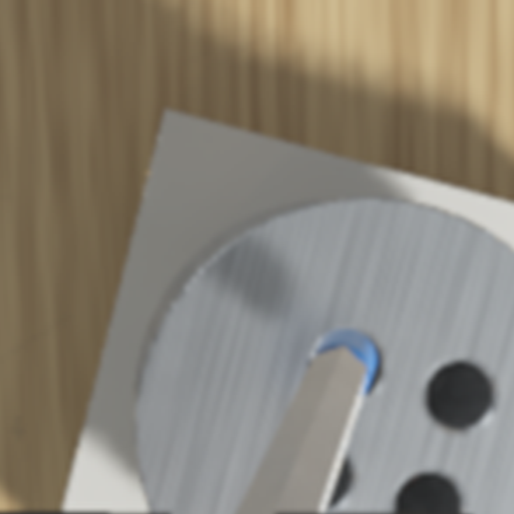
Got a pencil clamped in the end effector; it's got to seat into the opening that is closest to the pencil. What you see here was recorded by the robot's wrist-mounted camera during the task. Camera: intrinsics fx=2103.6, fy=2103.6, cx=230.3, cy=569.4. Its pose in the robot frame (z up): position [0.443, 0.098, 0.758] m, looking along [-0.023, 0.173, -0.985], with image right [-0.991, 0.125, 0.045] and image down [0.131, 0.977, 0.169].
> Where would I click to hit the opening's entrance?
[348, 366]
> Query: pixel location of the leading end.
[345, 356]
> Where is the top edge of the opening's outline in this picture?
[349, 331]
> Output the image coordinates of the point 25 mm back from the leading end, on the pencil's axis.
[330, 395]
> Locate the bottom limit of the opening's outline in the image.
[348, 401]
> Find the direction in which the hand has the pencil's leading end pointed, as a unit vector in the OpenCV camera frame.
[0.12, -0.26, 0.96]
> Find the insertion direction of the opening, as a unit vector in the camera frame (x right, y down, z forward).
[-0.05, -0.17, 0.98]
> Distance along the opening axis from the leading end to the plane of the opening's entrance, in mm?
Can't tell exactly when looking along the axis: probably 0 to 24 mm. A side view would settle it.
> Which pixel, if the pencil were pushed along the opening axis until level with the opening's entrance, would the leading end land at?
[340, 353]
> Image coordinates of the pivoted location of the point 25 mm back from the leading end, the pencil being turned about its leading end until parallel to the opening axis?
[368, 372]
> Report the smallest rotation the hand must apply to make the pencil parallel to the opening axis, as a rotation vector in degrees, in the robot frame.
[4, -10, 0]
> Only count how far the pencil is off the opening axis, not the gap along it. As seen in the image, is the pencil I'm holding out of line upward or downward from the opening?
upward
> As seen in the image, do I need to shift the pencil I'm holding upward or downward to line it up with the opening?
downward
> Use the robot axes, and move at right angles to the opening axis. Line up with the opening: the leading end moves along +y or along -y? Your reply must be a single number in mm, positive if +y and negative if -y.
1.8
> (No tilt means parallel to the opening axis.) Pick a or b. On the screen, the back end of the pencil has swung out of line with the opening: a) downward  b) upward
a
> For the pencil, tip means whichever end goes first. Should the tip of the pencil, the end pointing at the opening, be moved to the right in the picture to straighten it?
No
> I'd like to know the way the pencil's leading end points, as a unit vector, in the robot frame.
[-0.18, -0.08, -0.98]
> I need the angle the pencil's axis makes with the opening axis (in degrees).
11 deg
